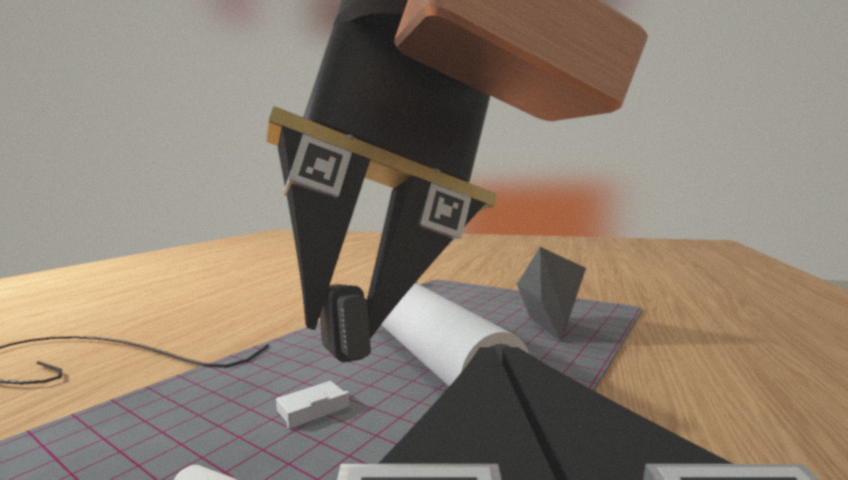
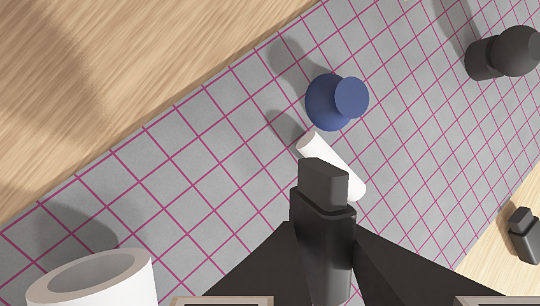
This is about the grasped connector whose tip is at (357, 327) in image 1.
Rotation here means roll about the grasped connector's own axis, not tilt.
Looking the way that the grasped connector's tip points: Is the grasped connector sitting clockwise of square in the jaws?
yes
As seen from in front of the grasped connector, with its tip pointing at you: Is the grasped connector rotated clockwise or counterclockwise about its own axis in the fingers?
counterclockwise
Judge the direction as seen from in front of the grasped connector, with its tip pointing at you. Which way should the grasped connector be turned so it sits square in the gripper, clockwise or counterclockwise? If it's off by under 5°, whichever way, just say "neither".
clockwise
